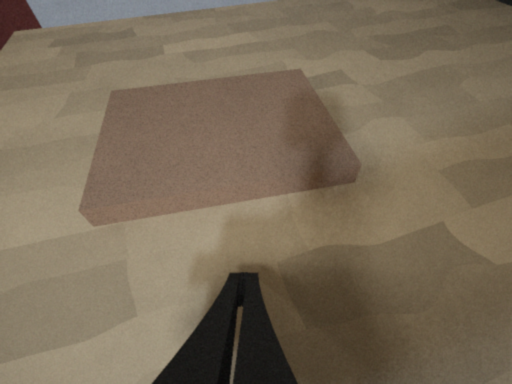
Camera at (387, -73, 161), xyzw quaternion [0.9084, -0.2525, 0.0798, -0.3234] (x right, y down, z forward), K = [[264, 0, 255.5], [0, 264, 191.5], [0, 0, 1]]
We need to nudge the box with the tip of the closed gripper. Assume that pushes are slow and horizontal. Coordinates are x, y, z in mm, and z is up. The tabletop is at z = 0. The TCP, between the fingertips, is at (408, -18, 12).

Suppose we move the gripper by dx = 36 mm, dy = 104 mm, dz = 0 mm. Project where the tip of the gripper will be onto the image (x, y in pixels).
(221, 150)

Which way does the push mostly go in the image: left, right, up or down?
up

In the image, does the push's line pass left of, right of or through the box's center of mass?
Through it

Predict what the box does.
It slides along with almost no turn.

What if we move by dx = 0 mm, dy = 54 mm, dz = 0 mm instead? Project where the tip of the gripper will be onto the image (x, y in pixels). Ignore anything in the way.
(205, 210)
